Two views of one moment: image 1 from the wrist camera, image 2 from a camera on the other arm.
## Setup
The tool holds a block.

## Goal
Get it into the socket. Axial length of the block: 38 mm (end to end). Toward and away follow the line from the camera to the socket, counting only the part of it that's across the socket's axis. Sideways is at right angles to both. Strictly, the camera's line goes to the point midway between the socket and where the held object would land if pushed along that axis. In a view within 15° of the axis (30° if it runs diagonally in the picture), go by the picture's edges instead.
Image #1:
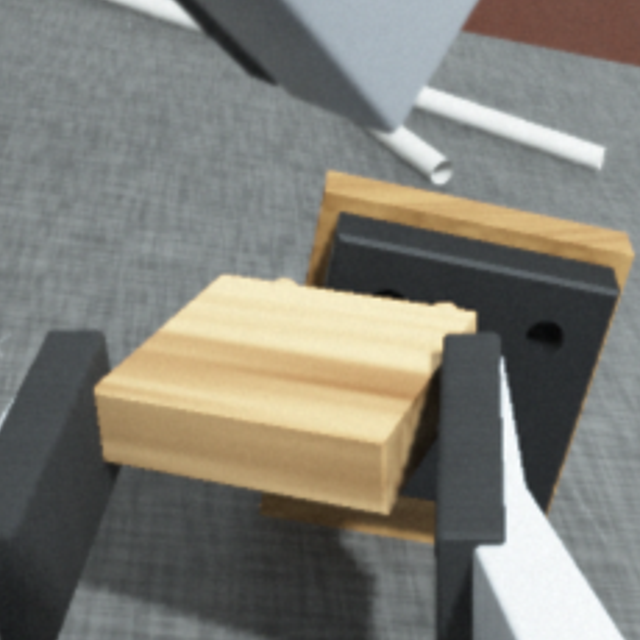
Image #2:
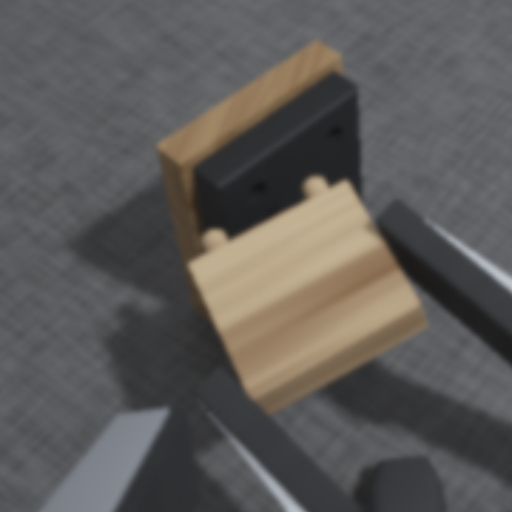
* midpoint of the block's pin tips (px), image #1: [366, 305]
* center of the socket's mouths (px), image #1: [467, 323]
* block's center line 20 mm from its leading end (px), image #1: [304, 375]
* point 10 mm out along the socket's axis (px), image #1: [470, 359]
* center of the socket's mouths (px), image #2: [296, 164]
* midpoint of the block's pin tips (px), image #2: [262, 209]
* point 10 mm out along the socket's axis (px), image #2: [329, 189]
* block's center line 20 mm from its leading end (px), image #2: [302, 286]
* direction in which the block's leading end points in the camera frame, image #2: [-0.47, -0.68, 0.56]
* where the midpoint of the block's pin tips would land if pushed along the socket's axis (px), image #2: [241, 193]
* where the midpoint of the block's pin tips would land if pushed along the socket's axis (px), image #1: [367, 284]
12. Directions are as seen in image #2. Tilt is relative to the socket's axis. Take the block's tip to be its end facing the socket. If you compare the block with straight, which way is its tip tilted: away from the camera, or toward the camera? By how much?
Away from the camera, 7 degrees
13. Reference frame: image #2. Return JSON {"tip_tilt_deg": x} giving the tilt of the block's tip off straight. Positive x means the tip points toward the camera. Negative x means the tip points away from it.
{"tip_tilt_deg": -7}
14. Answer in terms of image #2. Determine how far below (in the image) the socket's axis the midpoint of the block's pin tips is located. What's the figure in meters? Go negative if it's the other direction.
0.0112
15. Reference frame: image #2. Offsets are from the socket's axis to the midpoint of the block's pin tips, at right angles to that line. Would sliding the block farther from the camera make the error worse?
No
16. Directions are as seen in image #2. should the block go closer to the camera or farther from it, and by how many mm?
farther from the camera, 9.3 mm
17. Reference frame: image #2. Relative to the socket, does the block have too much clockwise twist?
No.
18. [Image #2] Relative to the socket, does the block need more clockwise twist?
Yes.
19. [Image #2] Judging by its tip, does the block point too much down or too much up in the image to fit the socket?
up
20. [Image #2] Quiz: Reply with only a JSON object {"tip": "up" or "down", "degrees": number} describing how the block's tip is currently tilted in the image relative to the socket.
{"tip": "up", "degrees": 19}
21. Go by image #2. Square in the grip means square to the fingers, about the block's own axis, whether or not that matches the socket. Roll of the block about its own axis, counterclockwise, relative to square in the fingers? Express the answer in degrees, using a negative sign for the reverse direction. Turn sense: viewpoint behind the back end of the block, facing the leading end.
0
